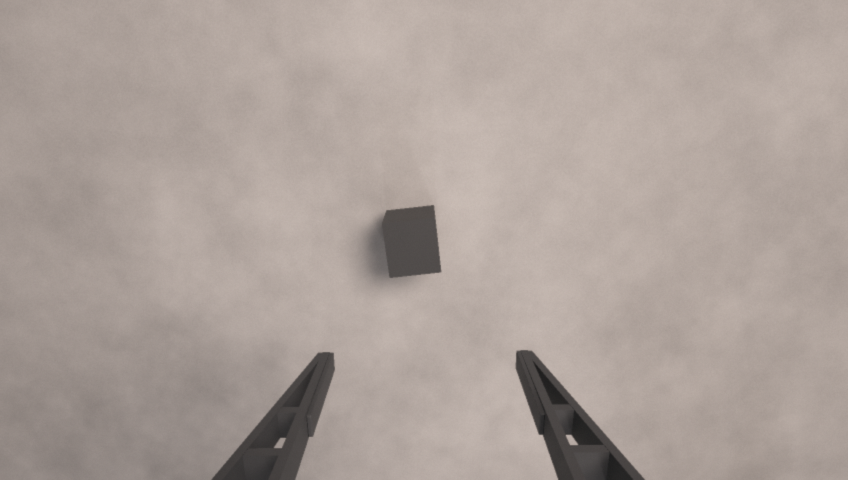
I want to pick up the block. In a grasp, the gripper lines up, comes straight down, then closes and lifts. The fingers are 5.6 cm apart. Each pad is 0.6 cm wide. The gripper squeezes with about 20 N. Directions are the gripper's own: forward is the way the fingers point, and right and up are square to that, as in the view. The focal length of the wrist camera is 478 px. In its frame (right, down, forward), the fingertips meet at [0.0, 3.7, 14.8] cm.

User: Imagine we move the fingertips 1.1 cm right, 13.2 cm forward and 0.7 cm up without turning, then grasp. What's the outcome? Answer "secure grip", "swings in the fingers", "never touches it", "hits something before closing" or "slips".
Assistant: hits something before closing
